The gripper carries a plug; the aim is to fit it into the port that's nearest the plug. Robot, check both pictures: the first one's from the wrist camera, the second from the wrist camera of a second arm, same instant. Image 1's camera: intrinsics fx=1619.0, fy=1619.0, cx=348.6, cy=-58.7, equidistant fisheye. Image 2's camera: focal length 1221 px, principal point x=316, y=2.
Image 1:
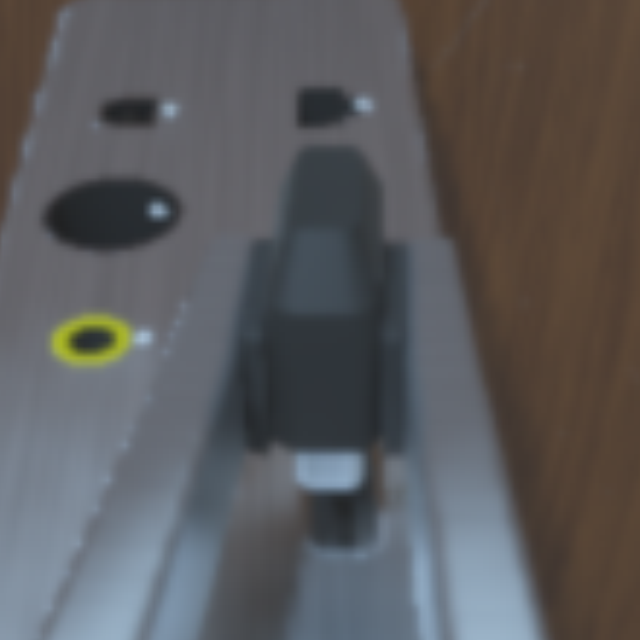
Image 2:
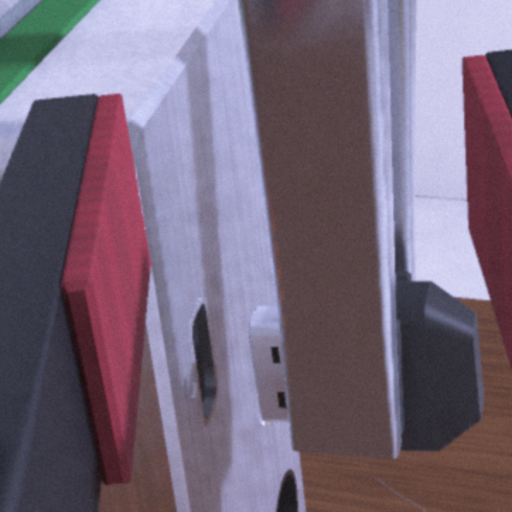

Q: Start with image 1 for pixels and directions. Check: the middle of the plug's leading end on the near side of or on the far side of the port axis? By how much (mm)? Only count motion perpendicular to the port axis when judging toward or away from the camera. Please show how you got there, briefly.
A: Image 1: tip at x=332, y=435, port at x=343, y=496
Image 2: tip at x=259, y=364, port at x=204, y=360
Let g be the gap along the axis, d the offset away from image 1's camera, and s the offset to the right in image 1
s ≈ -1.0 mm
In image 1 it looks 6.4 mm out along the axis: 0.74 g + 0.67 d = 6.4
In image 2 it looks 0.1 mm across the axis (down is positive): 0.8 d + 0.6 s = 0.1
Solving: g = 7.9 mm, d = 0.9 mm
Final answer: far side, 0.9 mm

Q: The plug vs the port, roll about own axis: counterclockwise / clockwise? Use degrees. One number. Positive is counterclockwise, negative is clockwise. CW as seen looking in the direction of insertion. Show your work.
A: Across its tip, its midline runs from x=300, y=435 to x=364, y=436
Matched to the port, that would run from x=300, y=436 to x=364, y=434
So it's rolled about 5° clockwise
Final answer: -5

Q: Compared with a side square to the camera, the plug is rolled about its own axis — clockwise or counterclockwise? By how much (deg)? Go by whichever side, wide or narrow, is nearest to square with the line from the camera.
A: clockwise, 4°

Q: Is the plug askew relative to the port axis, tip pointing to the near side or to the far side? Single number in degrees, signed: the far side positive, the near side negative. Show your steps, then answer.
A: If it were straight, the plug would be seen about 50° from end-on
It's seen about 48° from end-on
Its back end leans 50 - 48 = 2° to the near side, so its tip points to the far side
Final answer: 2

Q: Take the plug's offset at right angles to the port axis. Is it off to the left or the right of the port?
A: left

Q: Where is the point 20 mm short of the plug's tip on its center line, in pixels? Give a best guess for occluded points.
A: x=328, y=282

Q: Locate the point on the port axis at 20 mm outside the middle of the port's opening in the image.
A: x=340, y=346

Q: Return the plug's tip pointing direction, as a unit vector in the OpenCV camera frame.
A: [0.01, 0.91, 0.42]

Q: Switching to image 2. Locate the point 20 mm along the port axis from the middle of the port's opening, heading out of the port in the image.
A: x=342, y=367

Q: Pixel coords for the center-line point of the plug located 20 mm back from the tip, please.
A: x=398, y=365

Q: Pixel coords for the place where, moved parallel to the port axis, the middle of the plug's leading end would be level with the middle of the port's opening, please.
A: x=206, y=361

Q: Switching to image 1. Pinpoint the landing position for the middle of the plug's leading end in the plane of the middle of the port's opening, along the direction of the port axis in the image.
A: x=333, y=491

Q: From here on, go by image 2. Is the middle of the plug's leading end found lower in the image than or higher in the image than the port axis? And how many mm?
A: lower, 0.1 mm

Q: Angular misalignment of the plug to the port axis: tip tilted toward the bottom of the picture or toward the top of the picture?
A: down

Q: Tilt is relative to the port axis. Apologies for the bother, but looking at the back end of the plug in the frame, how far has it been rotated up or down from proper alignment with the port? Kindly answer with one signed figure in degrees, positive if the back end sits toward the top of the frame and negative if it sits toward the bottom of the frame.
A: +2°
